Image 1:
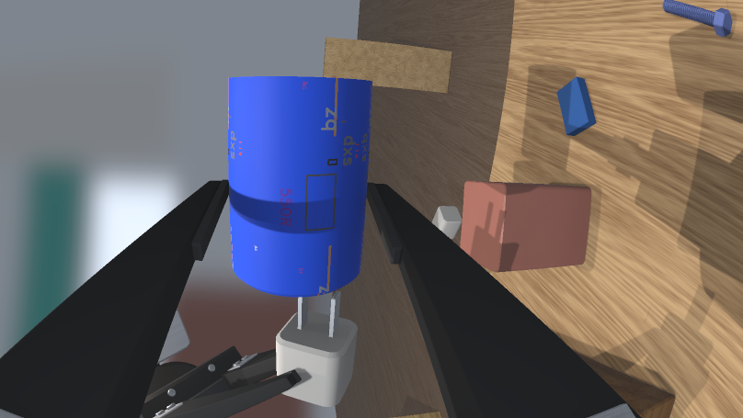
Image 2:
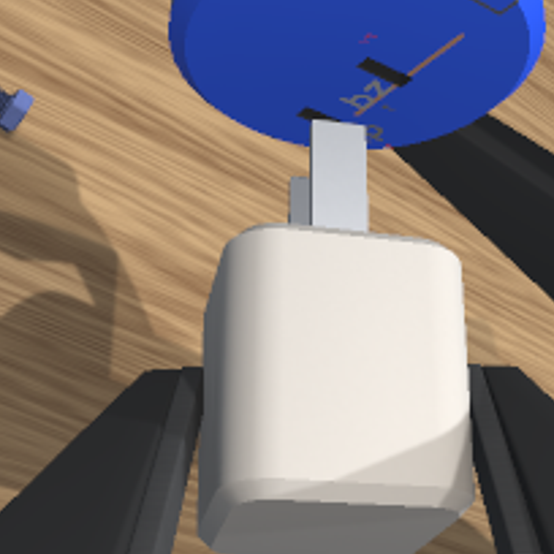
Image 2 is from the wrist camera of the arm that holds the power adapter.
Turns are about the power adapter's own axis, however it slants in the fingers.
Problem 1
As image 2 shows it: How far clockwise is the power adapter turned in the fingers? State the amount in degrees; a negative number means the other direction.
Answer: 13
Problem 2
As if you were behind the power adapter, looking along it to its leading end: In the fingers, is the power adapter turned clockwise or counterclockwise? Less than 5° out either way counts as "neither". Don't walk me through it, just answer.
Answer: clockwise
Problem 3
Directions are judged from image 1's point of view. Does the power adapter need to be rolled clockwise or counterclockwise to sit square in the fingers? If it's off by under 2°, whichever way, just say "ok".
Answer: clockwise
